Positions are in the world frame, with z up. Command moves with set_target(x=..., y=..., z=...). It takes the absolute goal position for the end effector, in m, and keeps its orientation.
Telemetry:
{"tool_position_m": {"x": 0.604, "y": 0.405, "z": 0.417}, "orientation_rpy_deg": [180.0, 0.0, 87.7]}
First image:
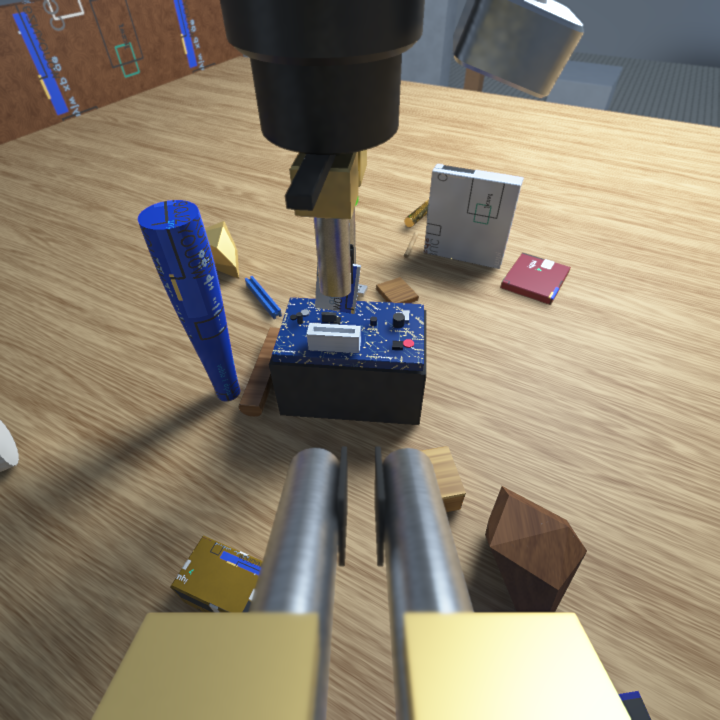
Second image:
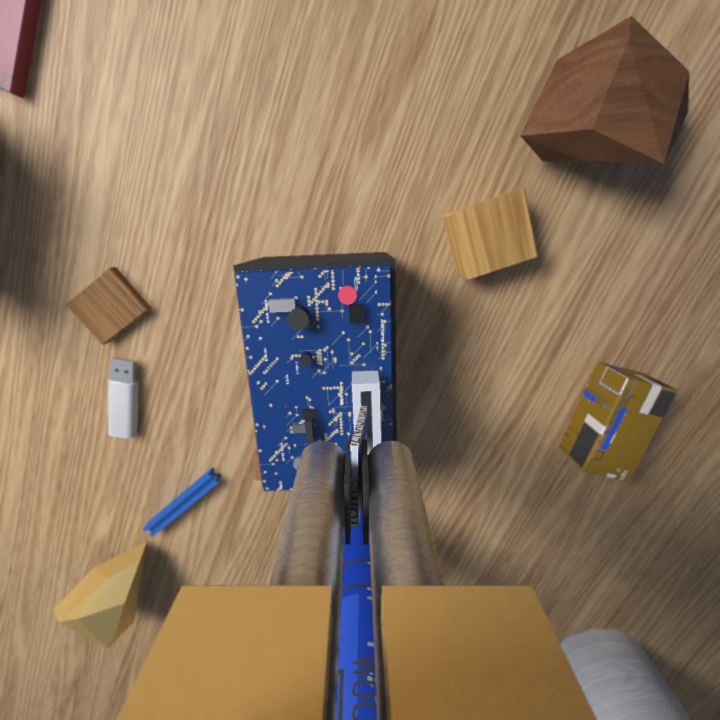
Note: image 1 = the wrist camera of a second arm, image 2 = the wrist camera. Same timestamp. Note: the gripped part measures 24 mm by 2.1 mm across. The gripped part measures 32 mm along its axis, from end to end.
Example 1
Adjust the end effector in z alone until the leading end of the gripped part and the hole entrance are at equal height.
set_target(x=0.604, y=0.405, z=0.402)
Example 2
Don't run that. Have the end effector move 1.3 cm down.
set_target(x=0.604, y=0.405, z=0.404)
